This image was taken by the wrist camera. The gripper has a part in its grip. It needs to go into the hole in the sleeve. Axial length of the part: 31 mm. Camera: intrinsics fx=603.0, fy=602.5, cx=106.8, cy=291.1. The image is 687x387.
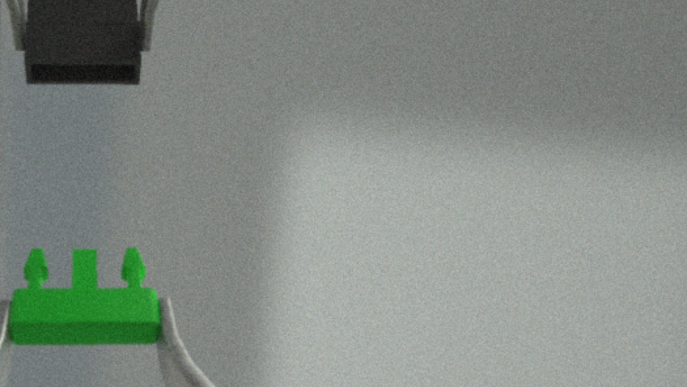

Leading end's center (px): [84, 255]
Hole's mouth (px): [83, 72]
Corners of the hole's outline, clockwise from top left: [29, 64], [136, 64], [135, 81], [30, 80]
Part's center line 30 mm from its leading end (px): [84, 332]
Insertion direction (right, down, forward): [-0.03, -0.87, 0.50]
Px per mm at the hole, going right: 3.0
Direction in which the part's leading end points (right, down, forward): [-0.03, -0.69, 0.72]
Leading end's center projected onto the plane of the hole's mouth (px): [83, 91]
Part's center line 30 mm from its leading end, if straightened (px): [85, 351]

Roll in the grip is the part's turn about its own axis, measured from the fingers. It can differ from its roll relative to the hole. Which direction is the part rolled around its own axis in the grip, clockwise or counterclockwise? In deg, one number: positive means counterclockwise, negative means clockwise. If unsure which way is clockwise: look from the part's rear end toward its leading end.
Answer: 0.0

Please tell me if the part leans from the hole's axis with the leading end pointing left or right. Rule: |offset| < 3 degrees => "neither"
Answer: neither

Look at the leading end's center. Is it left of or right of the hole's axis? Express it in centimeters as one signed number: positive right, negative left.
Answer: +0.01

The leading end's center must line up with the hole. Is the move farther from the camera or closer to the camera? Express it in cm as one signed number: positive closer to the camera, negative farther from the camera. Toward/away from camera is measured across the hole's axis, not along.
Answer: +0.79

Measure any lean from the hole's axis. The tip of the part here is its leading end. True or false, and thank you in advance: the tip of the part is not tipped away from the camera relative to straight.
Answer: False
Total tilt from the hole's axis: 16.5 degrees
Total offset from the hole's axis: 0.79 cm
